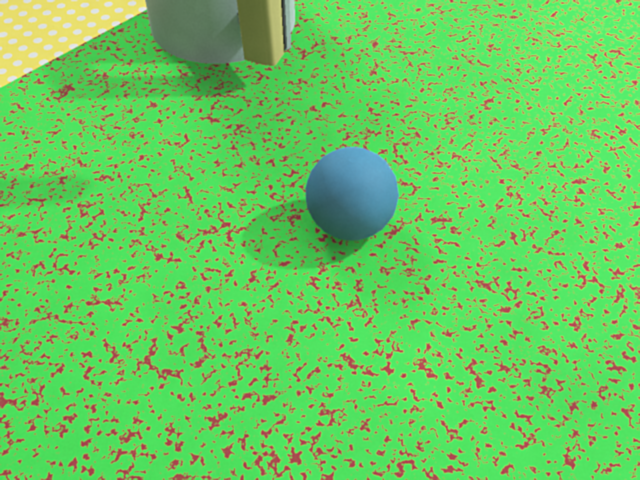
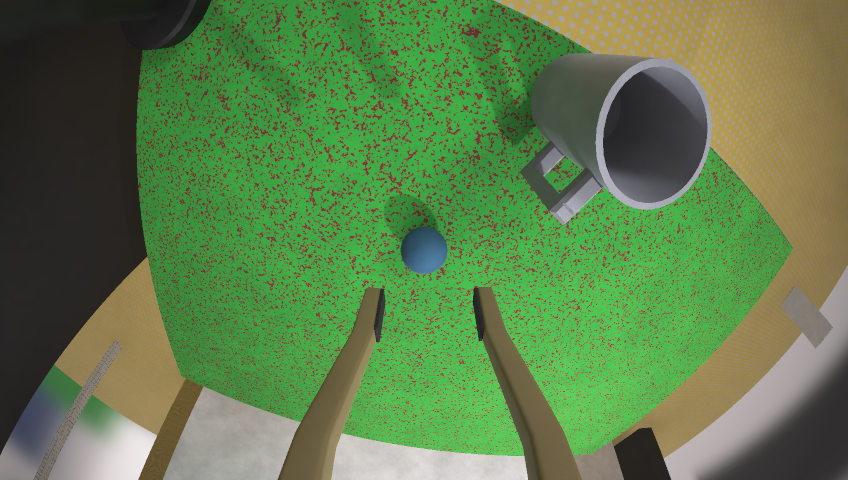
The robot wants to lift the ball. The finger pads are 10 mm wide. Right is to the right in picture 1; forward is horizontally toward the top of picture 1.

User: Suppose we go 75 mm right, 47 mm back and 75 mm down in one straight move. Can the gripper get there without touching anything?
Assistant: Yes.
